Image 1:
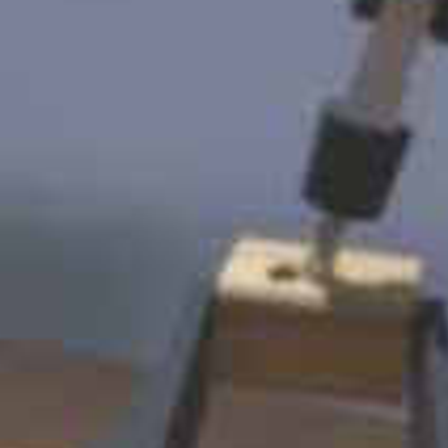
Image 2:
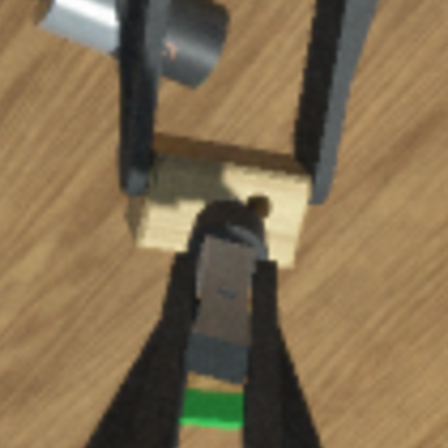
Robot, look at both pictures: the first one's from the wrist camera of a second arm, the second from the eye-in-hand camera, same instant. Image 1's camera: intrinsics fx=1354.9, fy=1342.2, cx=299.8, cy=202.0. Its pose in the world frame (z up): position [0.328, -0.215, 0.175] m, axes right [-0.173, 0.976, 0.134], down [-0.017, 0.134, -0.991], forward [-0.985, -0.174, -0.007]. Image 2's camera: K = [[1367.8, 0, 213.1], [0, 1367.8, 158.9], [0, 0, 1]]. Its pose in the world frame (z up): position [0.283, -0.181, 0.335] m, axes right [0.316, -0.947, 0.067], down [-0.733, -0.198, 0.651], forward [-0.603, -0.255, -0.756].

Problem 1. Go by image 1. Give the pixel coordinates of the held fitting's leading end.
[316, 272]
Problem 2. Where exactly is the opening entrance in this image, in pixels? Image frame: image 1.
[284, 273]
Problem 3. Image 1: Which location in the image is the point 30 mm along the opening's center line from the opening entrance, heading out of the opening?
[293, 77]
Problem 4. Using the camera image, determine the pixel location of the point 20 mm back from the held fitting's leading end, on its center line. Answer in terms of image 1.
[359, 148]
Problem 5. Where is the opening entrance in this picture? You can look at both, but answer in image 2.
[257, 208]
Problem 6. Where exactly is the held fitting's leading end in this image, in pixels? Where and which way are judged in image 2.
[231, 207]
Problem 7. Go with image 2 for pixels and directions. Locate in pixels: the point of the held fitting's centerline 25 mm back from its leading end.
[226, 259]
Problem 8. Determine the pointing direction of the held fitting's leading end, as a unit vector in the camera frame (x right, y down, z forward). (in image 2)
[0.05, -0.29, 0.96]
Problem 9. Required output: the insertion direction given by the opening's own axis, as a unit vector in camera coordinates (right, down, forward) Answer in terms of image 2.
[-0.20, -0.28, 0.94]
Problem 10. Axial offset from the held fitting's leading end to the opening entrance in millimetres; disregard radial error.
0.7 mm
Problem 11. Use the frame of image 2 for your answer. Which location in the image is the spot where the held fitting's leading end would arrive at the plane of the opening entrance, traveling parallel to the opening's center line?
[231, 205]
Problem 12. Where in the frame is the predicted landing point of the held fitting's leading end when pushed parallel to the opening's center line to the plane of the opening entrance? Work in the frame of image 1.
[316, 276]
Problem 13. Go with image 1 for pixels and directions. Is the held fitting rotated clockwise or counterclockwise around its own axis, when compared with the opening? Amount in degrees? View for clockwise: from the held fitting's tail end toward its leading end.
Hard to tell from this view: somewhere between 11° clockwise and 24° counterclockwise. A closer look or another angle would help.
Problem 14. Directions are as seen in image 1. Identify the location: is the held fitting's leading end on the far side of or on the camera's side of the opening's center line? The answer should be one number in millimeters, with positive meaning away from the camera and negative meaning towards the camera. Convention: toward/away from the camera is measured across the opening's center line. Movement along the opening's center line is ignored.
-0.3
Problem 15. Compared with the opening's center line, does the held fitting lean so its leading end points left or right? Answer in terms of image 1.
Left
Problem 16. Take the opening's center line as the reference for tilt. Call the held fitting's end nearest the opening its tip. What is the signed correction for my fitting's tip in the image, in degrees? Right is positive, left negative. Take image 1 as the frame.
14°
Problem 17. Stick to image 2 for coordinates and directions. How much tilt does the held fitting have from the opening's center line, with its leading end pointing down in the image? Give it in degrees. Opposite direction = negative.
-1
